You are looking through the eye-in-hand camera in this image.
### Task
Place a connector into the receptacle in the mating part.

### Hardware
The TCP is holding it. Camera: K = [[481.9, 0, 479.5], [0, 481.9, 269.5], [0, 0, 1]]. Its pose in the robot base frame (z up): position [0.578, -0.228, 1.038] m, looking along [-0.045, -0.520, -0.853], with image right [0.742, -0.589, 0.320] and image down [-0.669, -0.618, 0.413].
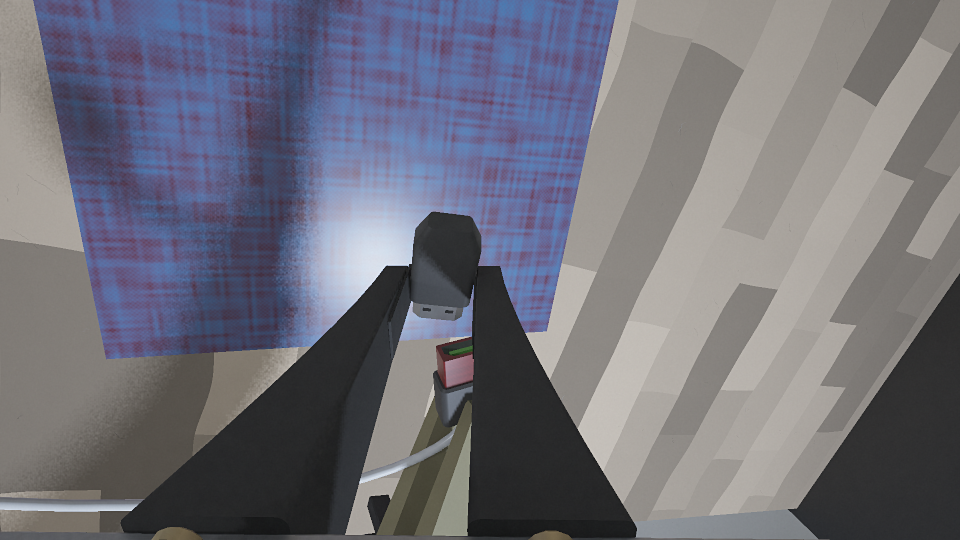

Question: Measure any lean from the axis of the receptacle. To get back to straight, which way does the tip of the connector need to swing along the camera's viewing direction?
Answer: Toward the camera
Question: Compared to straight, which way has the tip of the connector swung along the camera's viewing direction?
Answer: Away from the camera
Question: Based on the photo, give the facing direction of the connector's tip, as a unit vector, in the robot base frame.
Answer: [-0.59, -0.70, -0.40]
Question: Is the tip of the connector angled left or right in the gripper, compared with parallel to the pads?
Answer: Left
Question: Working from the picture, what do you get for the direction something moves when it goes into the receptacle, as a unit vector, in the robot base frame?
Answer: [-0.59, -0.80, -0.07]
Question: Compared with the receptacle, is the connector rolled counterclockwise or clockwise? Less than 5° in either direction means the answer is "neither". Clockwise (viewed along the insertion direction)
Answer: Clockwise
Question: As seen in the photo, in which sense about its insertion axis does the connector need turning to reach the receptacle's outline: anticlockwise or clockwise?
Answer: anticlockwise
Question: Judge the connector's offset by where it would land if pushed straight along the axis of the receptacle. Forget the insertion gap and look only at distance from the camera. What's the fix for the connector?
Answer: Move it toward the camera.
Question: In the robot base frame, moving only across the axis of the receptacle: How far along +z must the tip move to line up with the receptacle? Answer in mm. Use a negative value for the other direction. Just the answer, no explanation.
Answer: 3.3
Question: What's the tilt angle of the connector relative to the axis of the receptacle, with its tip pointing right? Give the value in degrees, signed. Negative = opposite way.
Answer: -8.2
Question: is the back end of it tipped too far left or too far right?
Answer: right
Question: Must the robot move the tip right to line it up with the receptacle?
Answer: Yes
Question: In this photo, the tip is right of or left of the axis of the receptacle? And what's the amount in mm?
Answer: Left, 8.2 mm
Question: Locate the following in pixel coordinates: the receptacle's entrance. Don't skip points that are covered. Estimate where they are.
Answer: (467, 346)
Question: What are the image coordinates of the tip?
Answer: (437, 313)
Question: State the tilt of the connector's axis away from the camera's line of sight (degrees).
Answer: 36.8°
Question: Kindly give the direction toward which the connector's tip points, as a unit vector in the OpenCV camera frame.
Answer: [-0.15, 0.66, 0.73]
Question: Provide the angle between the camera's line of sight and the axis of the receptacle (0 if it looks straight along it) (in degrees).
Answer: 50.7°
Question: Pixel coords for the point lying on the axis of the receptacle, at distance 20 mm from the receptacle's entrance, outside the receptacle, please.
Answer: (465, 289)
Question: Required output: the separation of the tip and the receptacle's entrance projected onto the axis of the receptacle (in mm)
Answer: 11.5 mm
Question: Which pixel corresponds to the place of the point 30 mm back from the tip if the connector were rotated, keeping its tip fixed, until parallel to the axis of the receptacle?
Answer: (430, 216)
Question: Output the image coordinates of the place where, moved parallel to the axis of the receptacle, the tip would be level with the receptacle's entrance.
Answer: (439, 345)
